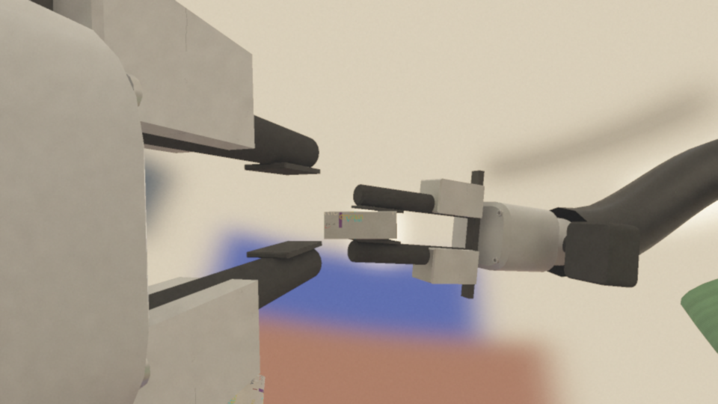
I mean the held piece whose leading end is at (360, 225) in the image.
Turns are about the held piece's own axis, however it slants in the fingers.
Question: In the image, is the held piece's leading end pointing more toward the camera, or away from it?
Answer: Toward
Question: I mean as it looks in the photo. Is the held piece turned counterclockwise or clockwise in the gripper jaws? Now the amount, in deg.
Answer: Counterclockwise, 6 deg
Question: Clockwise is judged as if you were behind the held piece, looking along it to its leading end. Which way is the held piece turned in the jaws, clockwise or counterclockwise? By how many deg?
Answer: Clockwise, 6 deg
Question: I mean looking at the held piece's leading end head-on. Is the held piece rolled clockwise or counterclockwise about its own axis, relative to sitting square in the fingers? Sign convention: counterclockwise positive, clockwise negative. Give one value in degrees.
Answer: 6
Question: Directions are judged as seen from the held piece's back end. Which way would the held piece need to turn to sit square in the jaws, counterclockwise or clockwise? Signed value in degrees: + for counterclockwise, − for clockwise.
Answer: 6
